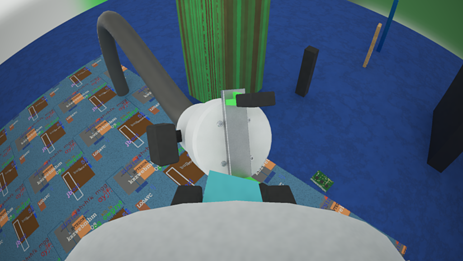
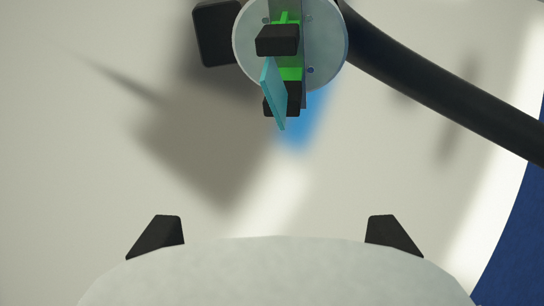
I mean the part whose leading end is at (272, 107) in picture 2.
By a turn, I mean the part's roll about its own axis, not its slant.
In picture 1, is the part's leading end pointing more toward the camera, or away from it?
Away
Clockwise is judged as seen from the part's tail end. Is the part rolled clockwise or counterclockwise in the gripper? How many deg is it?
Clockwise, 15 degrees
